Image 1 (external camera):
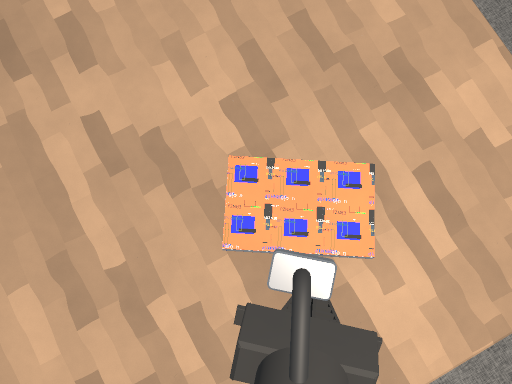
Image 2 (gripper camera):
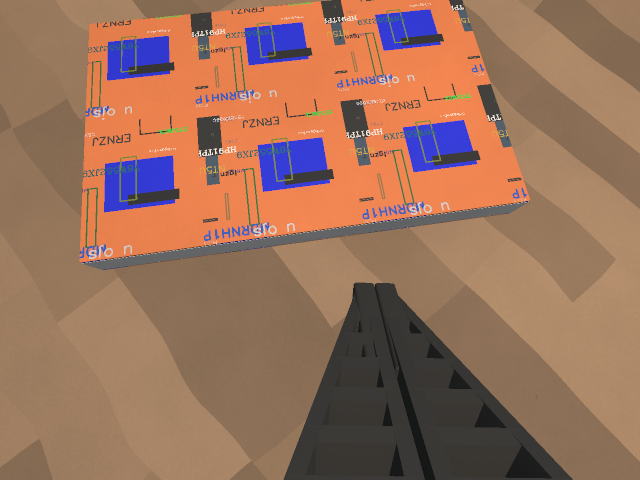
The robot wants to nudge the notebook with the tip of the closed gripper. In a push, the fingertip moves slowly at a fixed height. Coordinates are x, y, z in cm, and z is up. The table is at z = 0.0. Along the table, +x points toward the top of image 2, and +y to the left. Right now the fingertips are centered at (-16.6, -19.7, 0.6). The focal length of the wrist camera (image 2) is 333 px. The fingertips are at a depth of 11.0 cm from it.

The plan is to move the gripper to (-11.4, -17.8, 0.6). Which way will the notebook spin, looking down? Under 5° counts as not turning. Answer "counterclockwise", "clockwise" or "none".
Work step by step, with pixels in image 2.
The push goes from (371, 305) to (313, 163).
In image 2, it goes mostly up.
The center of mass is at (295, 117).
The push's line passes through the center of mass.
Pushing up, through the center of mass, slides it with almost no turn.
Answer: none

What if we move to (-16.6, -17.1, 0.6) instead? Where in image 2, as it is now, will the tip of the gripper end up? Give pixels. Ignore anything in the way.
(291, 305)
